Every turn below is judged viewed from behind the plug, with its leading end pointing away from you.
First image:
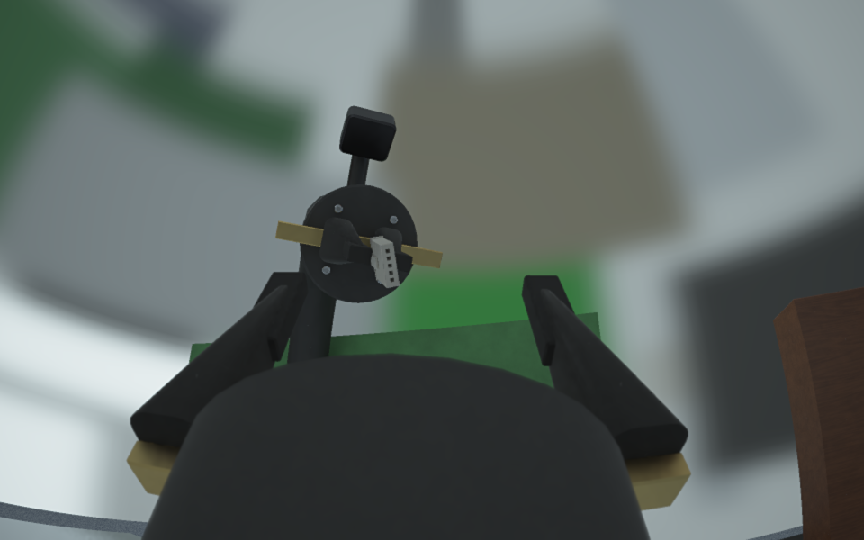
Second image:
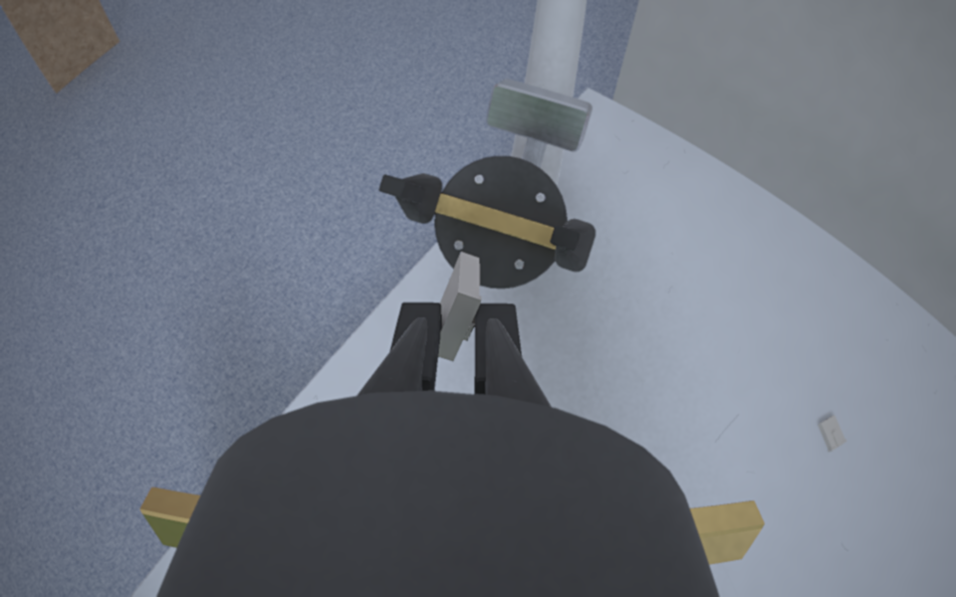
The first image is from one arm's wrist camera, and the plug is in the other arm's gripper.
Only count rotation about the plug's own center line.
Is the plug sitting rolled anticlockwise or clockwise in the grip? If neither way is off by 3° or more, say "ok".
Clockwise
